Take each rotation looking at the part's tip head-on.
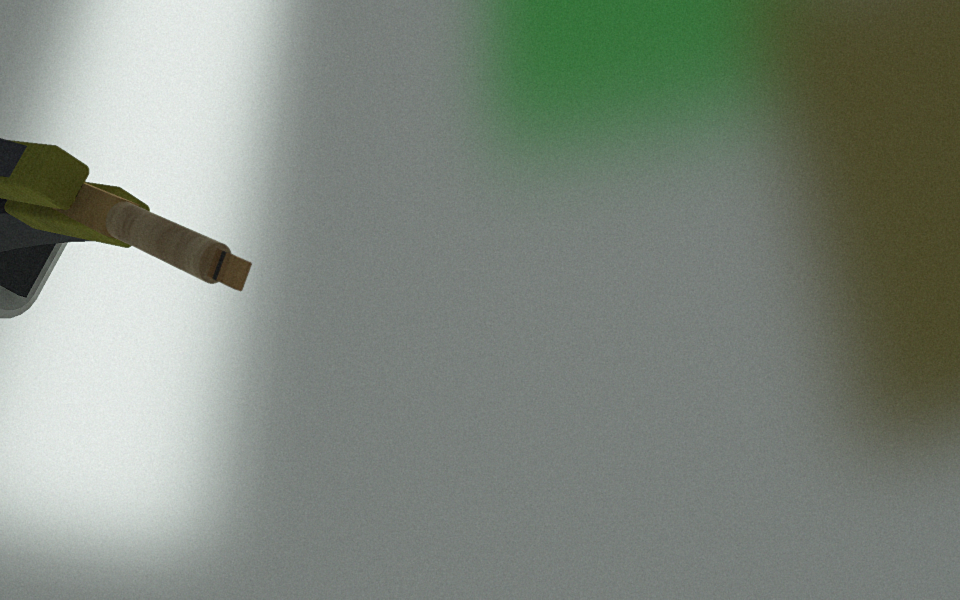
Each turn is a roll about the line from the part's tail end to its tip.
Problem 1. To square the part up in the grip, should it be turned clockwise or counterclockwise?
clockwise
